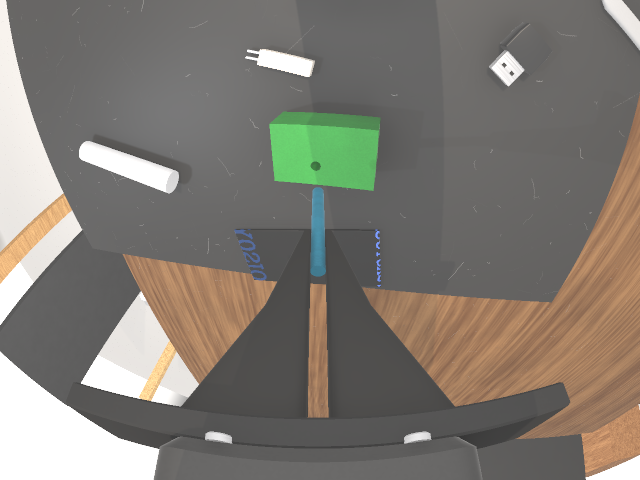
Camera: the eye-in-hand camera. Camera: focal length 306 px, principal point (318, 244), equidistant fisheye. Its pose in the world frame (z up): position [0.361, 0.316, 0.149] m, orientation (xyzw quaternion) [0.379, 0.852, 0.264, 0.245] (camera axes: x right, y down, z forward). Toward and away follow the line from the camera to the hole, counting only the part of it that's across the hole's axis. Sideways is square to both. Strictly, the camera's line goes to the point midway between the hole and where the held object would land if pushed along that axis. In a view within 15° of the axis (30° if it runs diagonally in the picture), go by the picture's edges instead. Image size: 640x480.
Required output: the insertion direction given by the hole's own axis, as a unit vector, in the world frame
[0.00, 0.00, -1.00]
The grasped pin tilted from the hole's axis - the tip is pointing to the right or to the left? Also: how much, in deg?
11.4 deg left
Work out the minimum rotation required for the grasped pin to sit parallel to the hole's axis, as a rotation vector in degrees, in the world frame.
[10, 8, 0]
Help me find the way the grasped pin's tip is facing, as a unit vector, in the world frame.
[0.14, -0.17, -0.98]
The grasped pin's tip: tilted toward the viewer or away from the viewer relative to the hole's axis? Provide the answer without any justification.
Away
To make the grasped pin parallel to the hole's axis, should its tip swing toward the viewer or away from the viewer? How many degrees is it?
5.3 deg toward
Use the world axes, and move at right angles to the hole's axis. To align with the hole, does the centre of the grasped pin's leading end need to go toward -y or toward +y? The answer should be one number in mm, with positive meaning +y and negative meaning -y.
-6
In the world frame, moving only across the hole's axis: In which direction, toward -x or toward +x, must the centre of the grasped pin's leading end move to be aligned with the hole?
+x
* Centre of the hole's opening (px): (315, 166)
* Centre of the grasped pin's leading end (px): (318, 192)
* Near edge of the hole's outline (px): (317, 162)
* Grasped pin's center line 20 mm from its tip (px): (318, 220)
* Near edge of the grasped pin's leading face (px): (320, 187)
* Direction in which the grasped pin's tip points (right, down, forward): [0.00, -0.65, 0.76]
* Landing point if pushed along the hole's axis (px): (327, 170)
